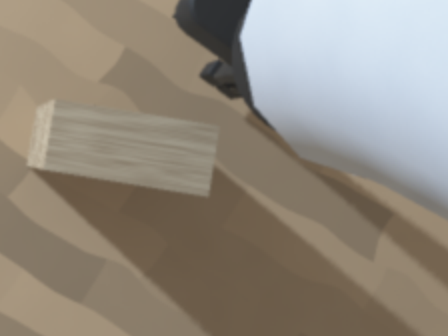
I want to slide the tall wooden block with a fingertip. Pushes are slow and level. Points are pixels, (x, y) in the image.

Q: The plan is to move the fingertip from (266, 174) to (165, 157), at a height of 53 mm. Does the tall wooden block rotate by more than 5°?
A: No
